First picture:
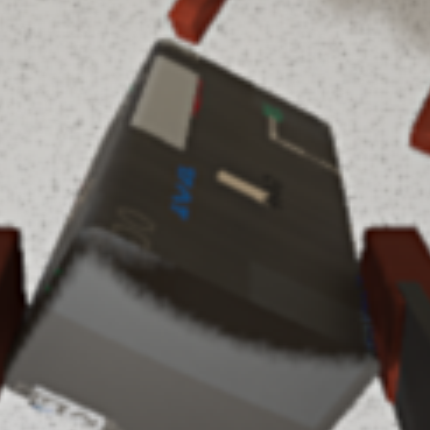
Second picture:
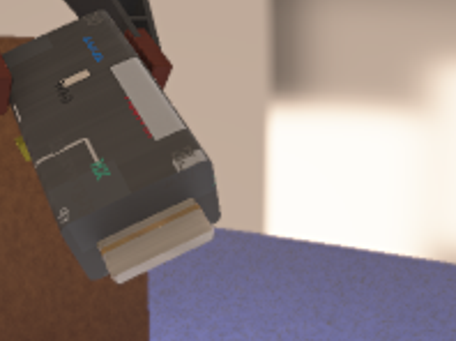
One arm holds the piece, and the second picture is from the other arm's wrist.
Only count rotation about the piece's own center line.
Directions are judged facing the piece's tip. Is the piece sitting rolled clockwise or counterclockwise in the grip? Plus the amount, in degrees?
counterclockwise, 28 deg
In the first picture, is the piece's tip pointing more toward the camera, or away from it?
away
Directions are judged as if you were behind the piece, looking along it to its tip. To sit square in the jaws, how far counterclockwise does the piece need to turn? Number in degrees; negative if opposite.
28
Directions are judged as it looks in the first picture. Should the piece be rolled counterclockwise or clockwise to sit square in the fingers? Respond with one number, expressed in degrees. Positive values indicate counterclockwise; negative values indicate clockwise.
28
